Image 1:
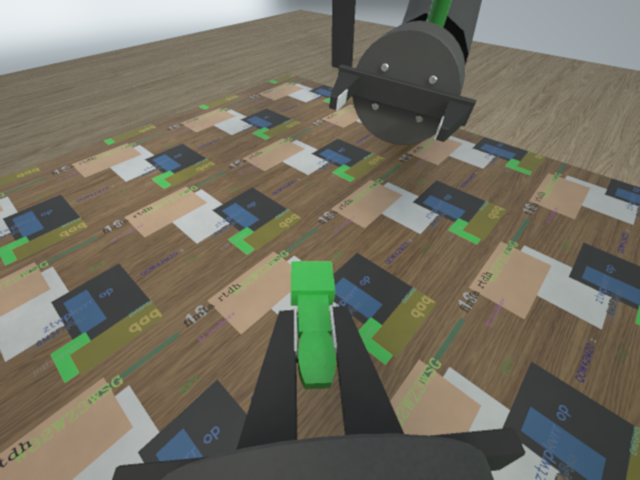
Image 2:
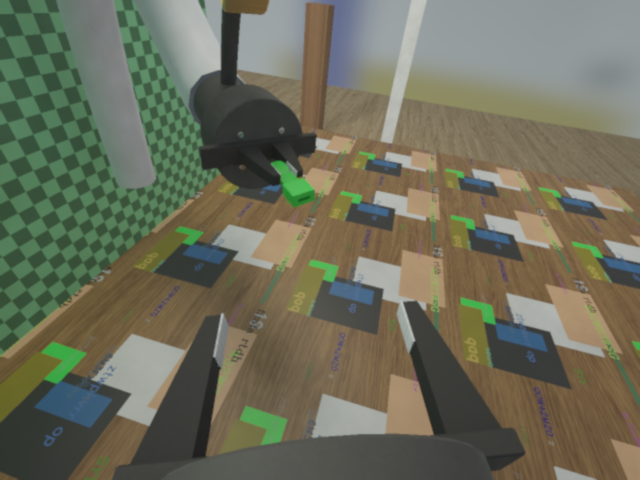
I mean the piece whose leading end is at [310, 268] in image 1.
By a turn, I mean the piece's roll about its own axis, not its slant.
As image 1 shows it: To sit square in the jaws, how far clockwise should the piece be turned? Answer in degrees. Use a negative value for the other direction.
-6

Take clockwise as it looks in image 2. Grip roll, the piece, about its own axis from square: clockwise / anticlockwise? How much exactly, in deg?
6° anticlockwise

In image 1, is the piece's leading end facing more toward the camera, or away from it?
Away
